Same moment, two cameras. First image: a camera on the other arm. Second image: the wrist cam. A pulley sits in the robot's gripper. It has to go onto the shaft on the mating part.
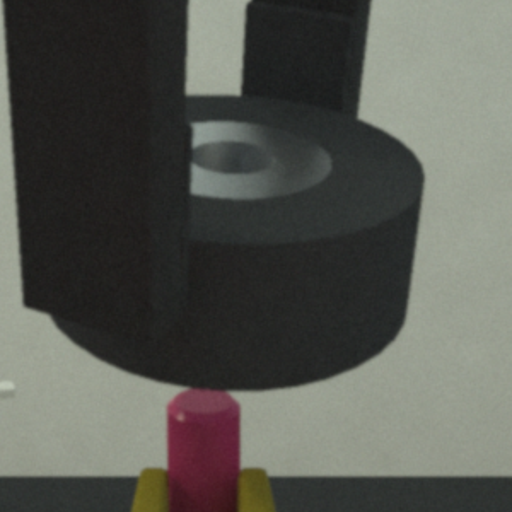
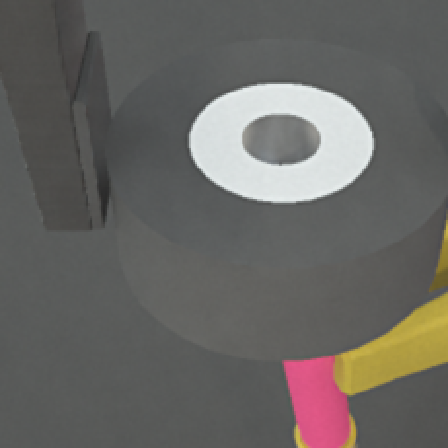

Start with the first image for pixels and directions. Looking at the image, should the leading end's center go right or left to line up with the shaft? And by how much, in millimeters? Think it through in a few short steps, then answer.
Leading end at [224, 290], shaft at [203, 399]
Gap along the axis ≈ 13.9 mm
Pushed straight on, it lands at [224, 397]
Its miss has a component of 20.4 px right
Scale that way ≈ 8.1 px/mm
Offset = 20.4 / 8.1 = 2.5 mm
Answer: Left, 2.5 mm

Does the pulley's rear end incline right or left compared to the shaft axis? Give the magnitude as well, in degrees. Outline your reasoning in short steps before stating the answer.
Leading end at [224, 290]
10 mm back along its center line: [228, 216]
If it were straight, that would be at [224, 211]
The difference has a component of 3.5 px right
At about 8.49 px/mm, that's 3.5 / 8.49 = 0.4 mm
Its rear end leans asin(0.4 / 10) = 2° that way, so its leading end points left
Answer: Right, 2 degrees

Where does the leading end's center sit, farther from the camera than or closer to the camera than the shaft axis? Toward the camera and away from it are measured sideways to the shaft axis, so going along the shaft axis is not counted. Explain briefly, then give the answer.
The first image: leading end at [224, 290], shaft at [203, 399]
The second image: leading end at [278, 236], shaft at [302, 303]
Let g be the gap along the axis, d the offset away from the first image's camera, and s the offset to the right in the first image
s ≈ 2.5 mm
In the first image it looks 12.9 mm out along the axis: 0.9 g + 0.43 d = 12.9
In the second image it looks -1.6 mm across the axis (right is positive): -0.94 d - 0.33 s = -1.6
Solving: g = 13.9 mm, d = 0.8 mm
Answer: Farther

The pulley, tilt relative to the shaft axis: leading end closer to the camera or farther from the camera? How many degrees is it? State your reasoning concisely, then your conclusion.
If it were straight, the pulley would be seen about 70° from end-on
It's seen about 61° from end-on
Its rear end leans 70 - 61 = 9° closer to the camera, so its leading end points farther from the camera
Answer: Farther, 9 degrees

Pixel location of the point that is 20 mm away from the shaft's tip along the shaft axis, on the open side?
[203, 244]

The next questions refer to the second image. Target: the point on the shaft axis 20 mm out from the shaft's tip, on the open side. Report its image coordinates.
[287, 218]

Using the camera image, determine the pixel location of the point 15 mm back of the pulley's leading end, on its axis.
[280, 153]

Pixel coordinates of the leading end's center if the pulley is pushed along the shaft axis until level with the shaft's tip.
[289, 293]

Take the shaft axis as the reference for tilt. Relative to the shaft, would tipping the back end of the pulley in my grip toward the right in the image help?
No
